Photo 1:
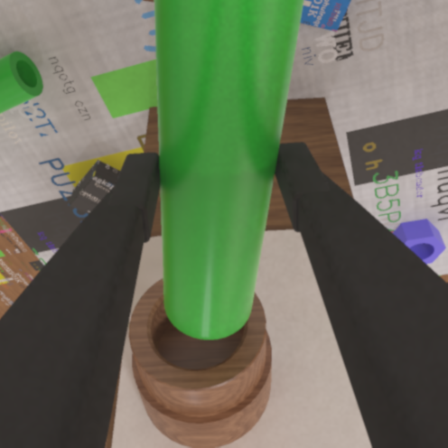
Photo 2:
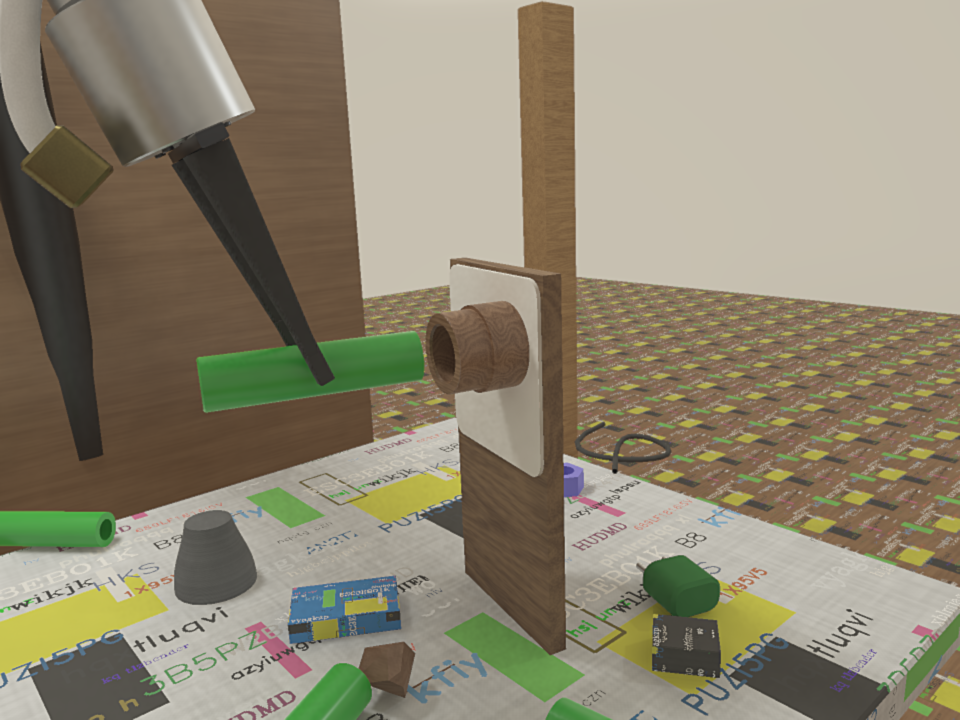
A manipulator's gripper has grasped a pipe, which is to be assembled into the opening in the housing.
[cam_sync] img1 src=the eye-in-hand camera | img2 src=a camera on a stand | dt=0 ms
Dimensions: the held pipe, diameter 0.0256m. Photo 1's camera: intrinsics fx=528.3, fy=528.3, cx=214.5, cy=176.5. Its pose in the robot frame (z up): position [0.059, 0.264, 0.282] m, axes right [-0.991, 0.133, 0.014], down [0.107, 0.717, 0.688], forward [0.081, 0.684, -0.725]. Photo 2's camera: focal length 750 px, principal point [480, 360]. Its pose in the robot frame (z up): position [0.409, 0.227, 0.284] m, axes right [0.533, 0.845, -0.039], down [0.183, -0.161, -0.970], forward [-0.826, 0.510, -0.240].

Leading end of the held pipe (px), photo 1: [208, 299]
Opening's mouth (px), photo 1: [197, 322]
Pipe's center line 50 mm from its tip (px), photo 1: [216, 172]
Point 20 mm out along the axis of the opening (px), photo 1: [191, 284]
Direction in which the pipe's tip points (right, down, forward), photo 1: [-0.05, 0.73, 0.68]
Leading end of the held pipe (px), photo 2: [416, 355]
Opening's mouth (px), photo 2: [441, 354]
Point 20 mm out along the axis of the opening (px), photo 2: [405, 359]
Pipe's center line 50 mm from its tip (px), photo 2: [317, 369]
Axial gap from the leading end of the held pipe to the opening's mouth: 12.2 mm
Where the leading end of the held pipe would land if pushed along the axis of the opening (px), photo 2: [438, 352]
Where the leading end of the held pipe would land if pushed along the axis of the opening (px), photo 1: [210, 322]

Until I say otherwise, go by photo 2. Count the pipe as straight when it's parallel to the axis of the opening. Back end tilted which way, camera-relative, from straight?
Away from the camera.

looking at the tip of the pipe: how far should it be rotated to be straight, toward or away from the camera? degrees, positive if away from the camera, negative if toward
+6°

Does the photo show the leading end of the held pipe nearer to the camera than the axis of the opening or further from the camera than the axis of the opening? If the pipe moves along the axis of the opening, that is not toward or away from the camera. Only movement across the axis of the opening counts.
Further

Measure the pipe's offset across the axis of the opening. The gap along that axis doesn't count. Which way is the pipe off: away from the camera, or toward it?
away

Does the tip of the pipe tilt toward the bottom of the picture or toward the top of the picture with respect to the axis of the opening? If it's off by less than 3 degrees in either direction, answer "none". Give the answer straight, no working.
none

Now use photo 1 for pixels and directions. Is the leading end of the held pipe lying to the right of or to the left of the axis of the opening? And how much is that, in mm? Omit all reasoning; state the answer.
Right, 4.1 mm

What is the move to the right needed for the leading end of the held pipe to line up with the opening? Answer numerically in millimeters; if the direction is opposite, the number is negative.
-4.1
